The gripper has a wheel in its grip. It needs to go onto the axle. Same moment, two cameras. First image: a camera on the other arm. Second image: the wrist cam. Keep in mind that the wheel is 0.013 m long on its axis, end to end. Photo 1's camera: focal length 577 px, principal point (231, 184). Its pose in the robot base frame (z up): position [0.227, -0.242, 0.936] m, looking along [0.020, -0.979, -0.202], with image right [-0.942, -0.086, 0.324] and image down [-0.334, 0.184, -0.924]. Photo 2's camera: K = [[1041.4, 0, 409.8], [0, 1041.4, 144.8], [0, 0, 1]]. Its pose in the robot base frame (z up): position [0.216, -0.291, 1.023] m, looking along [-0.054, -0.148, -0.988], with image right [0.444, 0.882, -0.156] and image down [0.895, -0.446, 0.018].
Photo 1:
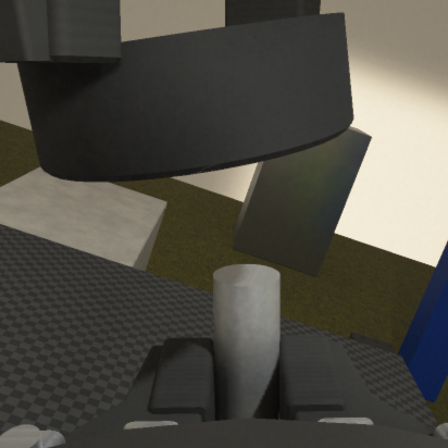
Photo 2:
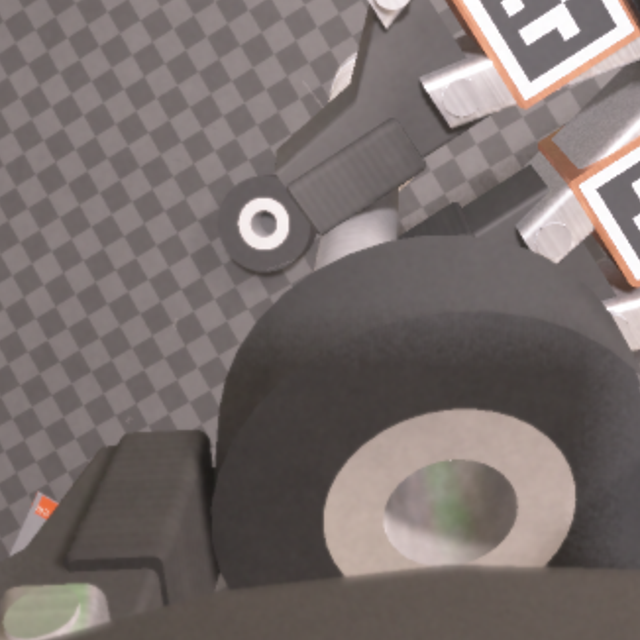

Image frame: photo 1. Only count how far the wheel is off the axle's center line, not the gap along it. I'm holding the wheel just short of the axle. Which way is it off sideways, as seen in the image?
Left.
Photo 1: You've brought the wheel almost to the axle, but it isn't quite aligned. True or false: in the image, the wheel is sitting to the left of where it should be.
True
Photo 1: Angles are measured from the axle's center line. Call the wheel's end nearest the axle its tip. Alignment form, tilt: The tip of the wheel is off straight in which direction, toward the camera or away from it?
The tip is off straight by 3° away from the camera.
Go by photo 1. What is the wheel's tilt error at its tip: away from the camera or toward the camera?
The tip is off by 3° away from the camera.
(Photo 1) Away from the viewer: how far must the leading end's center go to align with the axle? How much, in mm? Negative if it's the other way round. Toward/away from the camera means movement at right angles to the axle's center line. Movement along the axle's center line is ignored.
5.8
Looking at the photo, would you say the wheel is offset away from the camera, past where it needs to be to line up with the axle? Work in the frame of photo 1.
No
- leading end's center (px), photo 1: (199, 142)
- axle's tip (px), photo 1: (246, 274)
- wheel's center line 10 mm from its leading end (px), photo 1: (186, 64)
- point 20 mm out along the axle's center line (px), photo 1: (246, 137)
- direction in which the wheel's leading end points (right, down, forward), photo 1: [0.14, 0.96, 0.24]
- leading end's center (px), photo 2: (429, 414)
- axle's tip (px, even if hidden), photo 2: (352, 300)
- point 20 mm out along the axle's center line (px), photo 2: (340, 396)
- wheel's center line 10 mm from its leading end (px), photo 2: (445, 487)
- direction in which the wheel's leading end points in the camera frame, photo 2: [-0.12, -0.39, 0.91]
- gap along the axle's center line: 20.0 mm
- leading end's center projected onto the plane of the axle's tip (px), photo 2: (426, 315)
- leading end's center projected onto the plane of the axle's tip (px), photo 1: (201, 289)
